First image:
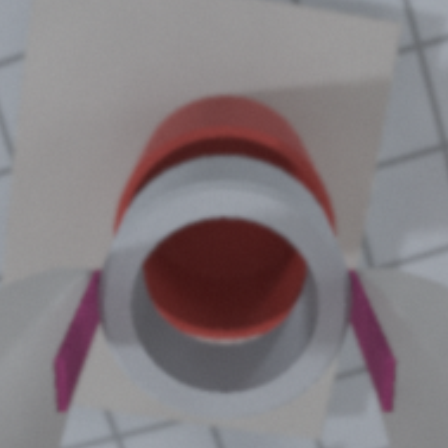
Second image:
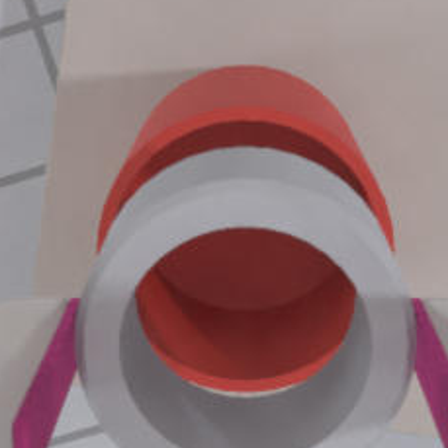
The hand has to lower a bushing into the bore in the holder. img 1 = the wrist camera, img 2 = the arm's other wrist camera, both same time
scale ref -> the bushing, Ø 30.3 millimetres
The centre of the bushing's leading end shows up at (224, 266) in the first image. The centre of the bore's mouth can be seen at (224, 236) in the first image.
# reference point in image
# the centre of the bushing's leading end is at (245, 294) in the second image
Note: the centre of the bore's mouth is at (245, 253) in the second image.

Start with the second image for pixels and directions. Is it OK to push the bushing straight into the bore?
Yes. It's lined up and straight, so push it straight in.
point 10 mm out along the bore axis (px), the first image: (224, 255)
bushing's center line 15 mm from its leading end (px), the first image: (224, 304)
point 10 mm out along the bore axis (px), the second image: (245, 278)
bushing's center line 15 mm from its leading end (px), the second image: (245, 344)
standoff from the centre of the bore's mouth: 15.3 mm
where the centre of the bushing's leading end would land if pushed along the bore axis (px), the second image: (245, 253)
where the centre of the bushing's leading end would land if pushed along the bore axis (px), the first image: (224, 236)
